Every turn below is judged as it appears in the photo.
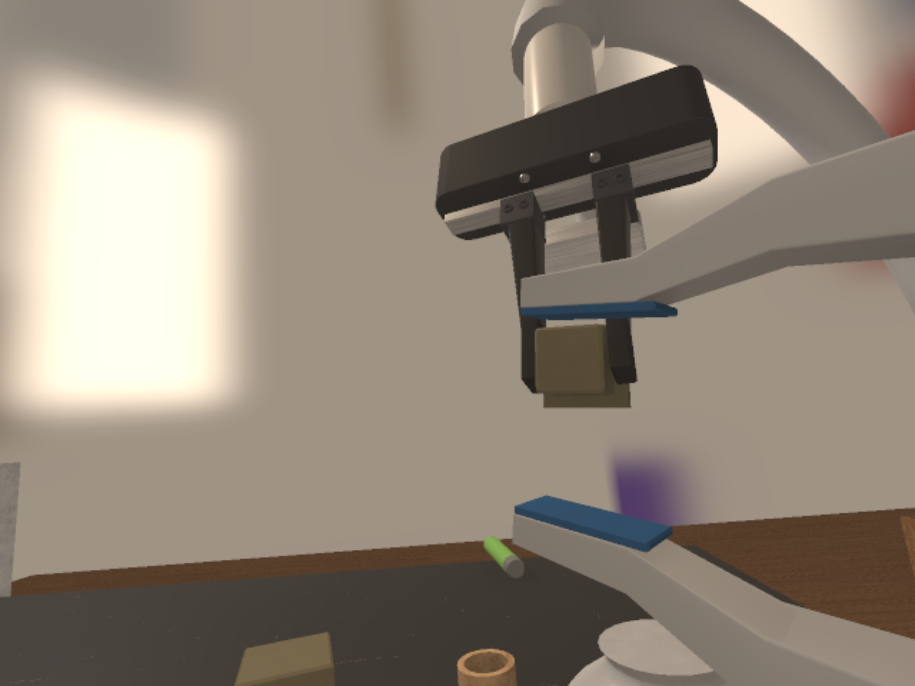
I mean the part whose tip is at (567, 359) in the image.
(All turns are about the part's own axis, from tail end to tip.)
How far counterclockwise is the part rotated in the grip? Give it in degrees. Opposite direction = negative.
-5
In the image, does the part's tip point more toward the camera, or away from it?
Toward
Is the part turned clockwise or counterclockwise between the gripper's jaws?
Clockwise
